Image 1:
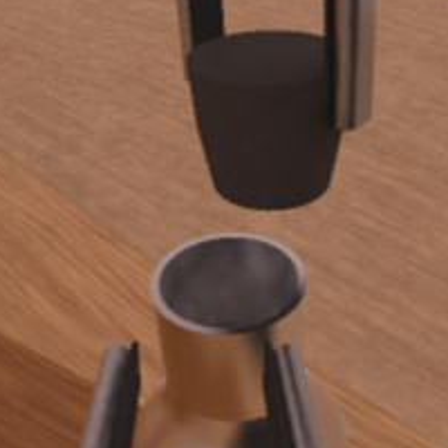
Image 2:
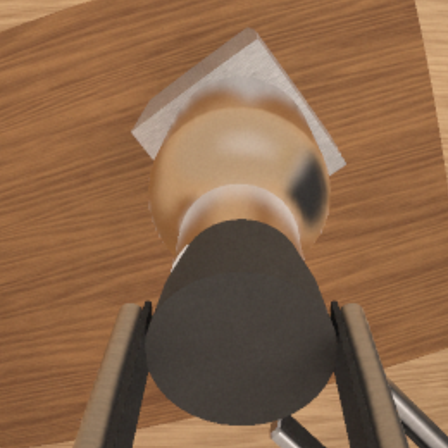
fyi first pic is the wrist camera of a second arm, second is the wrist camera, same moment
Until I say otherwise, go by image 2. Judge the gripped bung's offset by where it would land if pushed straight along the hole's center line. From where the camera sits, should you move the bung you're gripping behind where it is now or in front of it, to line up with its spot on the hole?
Behind
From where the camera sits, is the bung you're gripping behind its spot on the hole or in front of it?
In front
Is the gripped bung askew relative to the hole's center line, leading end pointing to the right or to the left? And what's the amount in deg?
0°
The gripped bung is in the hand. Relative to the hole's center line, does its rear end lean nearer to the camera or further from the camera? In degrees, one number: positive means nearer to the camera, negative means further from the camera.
0
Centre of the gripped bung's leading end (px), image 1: (271, 177)
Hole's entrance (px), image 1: (228, 278)
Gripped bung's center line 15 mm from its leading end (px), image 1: (270, 114)
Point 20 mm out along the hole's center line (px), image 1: (223, 202)
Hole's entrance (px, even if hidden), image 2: (238, 289)
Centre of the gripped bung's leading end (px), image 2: (241, 275)
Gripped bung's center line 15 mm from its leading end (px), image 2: (241, 314)
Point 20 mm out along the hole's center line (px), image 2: (238, 335)
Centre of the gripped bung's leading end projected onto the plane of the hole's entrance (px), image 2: (241, 236)
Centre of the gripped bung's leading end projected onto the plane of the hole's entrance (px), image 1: (272, 248)
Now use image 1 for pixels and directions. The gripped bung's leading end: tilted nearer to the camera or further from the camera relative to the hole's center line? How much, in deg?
0°
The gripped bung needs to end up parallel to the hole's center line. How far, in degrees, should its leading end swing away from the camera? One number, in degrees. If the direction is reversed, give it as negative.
0
